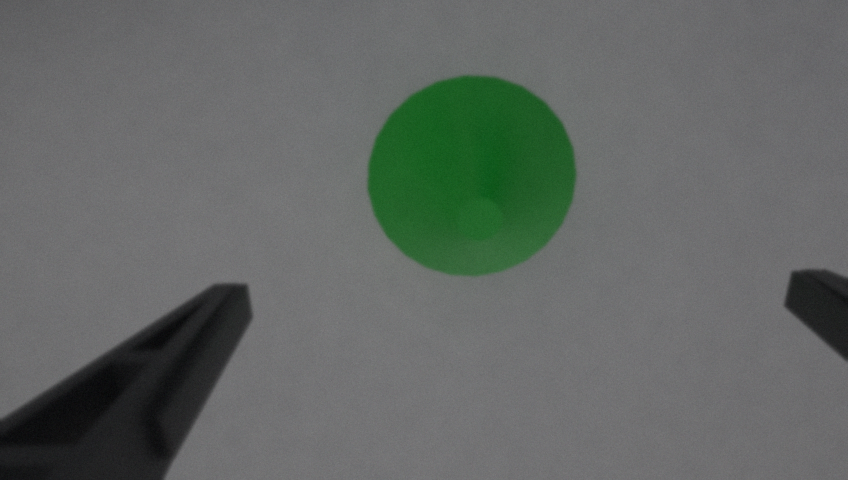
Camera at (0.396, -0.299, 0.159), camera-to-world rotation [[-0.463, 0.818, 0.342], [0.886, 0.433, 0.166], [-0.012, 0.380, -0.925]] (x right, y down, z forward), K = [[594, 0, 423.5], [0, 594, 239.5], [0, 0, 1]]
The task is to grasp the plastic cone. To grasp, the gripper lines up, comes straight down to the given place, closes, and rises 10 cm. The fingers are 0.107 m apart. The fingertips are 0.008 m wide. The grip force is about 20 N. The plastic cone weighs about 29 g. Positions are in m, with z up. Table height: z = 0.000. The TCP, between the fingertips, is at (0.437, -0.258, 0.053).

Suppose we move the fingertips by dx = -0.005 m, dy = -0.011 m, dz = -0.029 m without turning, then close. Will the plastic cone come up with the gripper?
No.

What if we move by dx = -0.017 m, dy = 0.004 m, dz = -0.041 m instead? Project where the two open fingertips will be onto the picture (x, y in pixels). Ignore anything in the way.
(332, 181) and (752, 169)

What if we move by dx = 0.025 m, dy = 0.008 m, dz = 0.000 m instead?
(245, 403) and (739, 394)
